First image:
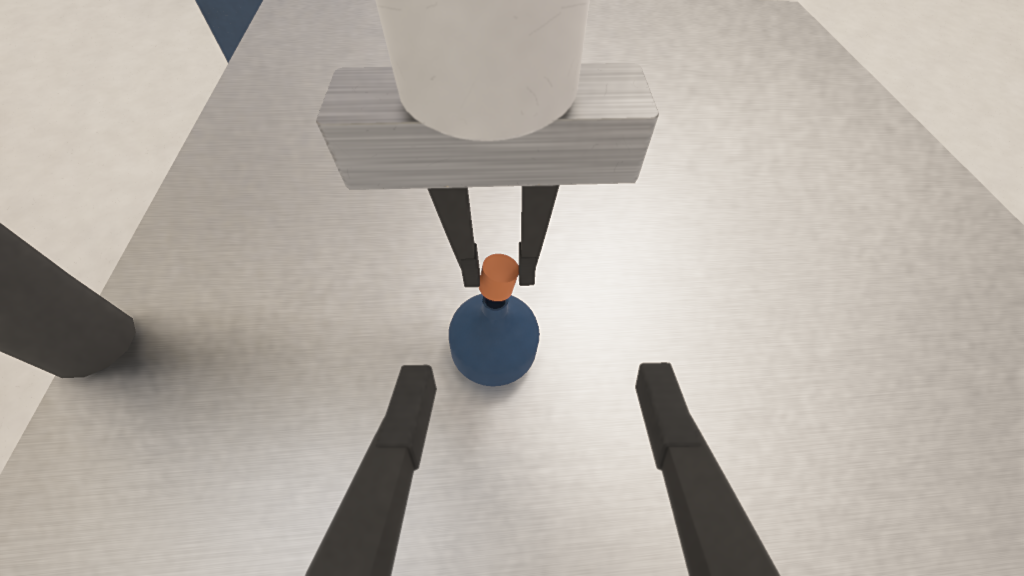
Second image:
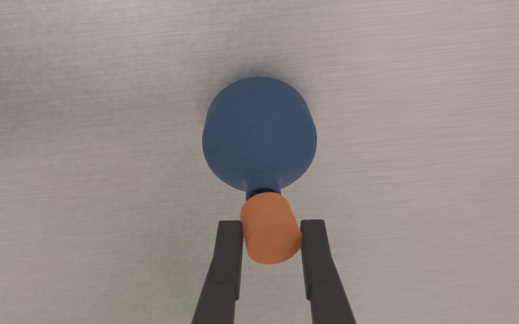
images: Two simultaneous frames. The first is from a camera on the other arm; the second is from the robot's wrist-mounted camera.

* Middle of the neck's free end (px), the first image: [495, 299]
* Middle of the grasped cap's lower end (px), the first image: [495, 286]
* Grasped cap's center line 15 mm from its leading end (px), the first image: [500, 270]
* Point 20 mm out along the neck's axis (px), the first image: [495, 280]
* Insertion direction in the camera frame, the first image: [-0.06, 0.55, 0.83]
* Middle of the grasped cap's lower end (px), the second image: [265, 212]
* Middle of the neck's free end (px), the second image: [263, 199]
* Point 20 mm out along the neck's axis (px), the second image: [266, 236]
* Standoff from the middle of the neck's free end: 10.0 mm
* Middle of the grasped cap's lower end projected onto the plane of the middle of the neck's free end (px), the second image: [263, 195]
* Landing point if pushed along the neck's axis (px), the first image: [495, 296]

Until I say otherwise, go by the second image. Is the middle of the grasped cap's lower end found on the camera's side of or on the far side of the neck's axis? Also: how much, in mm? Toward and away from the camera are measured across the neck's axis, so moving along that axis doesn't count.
Camera's side, 2.3 mm

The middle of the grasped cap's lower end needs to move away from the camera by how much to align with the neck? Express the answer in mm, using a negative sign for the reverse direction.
2.3

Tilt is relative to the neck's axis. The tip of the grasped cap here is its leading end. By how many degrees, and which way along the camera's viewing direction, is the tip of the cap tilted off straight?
3° away from the camera

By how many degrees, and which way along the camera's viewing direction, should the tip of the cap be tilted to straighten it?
3° toward the camera

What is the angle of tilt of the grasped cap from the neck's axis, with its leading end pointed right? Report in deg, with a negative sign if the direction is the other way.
-9

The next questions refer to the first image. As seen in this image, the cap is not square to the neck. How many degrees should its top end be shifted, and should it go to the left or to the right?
8 degrees, to the left

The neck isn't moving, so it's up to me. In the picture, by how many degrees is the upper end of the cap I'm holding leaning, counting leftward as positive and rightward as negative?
-8°
